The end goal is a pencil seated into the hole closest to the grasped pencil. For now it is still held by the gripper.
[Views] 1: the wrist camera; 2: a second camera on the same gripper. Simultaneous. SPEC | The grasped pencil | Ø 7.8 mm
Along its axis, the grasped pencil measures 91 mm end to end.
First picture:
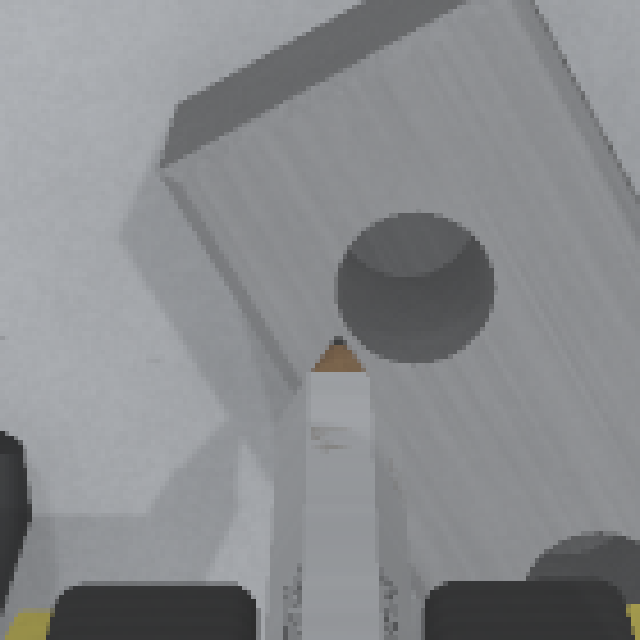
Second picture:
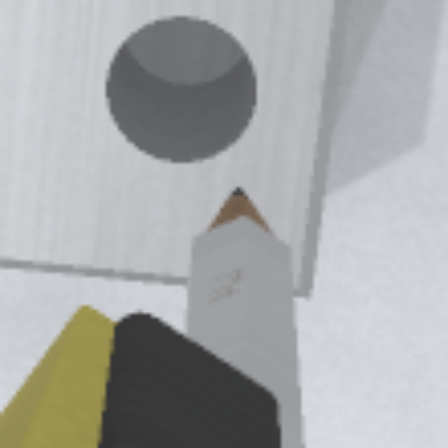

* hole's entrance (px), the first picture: (415, 289)
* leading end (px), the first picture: (338, 341)
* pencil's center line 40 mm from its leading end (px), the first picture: (339, 563)
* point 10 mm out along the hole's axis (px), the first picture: (419, 328)
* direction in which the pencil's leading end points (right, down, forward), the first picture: [-0.04, -0.35, 0.93]
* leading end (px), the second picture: (238, 192)
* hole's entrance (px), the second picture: (181, 90)
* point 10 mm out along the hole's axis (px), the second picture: (179, 125)
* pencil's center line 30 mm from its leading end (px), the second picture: (239, 339)
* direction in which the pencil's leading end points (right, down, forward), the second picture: [-0.04, -0.35, 0.93]
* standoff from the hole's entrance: 14.8 mm
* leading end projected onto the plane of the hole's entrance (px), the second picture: (238, 136)
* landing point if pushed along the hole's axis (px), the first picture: (337, 283)
